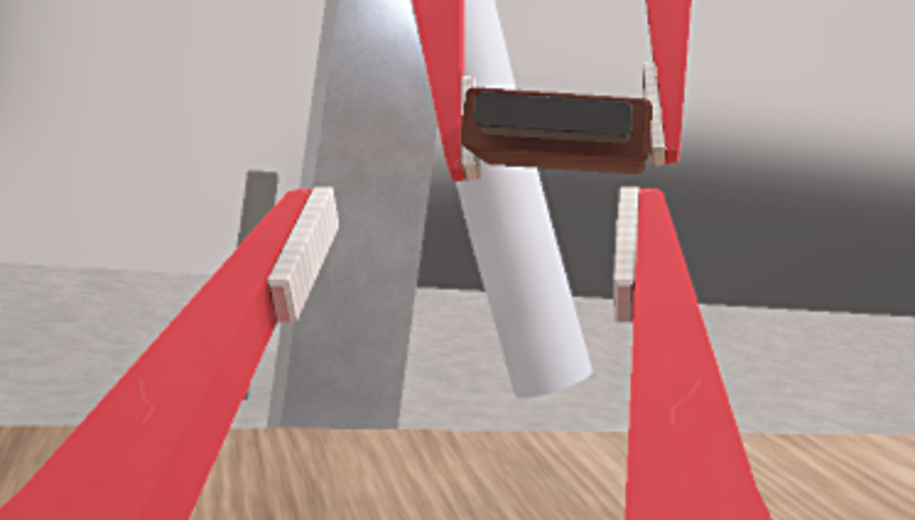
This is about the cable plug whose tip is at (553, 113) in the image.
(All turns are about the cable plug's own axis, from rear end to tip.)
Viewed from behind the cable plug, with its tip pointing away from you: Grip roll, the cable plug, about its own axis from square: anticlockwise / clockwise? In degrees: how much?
Anticlockwise, 9°

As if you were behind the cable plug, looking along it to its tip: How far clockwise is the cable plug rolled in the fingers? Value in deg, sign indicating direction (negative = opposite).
-9
